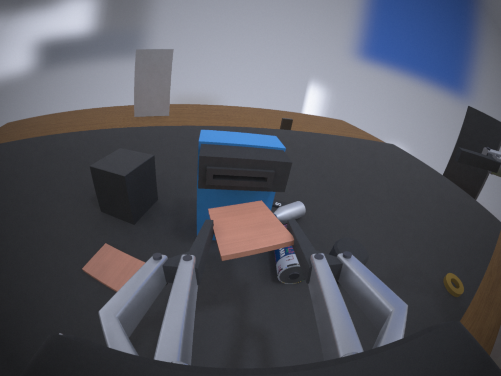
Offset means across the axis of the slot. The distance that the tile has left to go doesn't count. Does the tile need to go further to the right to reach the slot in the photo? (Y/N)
Y
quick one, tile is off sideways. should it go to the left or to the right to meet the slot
to the right
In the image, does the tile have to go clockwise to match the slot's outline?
Yes.
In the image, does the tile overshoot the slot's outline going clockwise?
No.
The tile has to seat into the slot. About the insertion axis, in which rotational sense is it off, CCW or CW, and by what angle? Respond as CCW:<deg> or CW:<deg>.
CCW:8
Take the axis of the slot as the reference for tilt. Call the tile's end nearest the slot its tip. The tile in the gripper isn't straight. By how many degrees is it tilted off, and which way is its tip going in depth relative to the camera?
11°, tip away from the camera
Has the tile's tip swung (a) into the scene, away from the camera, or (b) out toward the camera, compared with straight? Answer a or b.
a
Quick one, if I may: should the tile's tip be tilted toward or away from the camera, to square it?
Toward
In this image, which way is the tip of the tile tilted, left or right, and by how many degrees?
Left, 9 degrees
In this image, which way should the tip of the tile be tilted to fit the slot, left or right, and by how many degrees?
Right, 9 degrees
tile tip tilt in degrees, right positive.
-9
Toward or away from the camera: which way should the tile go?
Toward the camera
